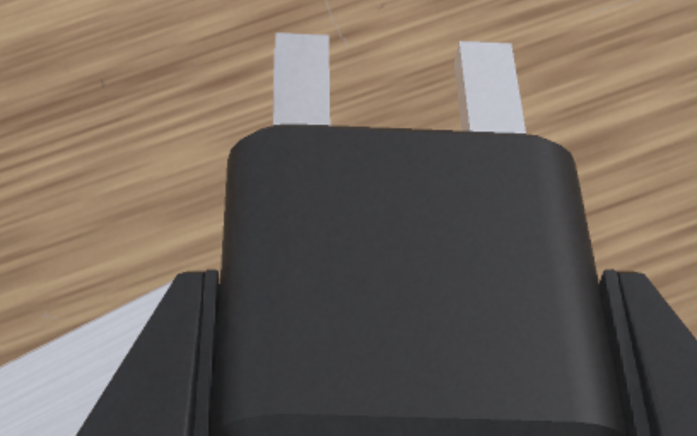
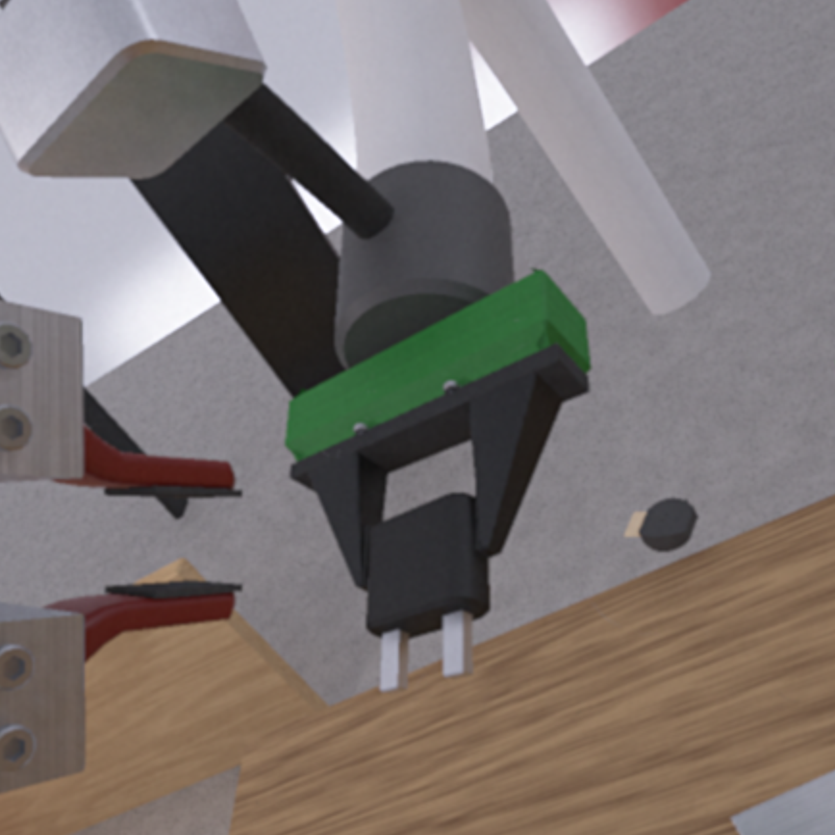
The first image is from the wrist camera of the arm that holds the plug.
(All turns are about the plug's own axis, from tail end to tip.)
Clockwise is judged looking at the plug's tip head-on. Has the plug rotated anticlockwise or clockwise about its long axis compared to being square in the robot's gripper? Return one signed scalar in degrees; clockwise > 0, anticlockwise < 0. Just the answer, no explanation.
-4

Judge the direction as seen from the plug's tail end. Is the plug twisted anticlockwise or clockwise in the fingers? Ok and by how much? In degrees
4° clockwise
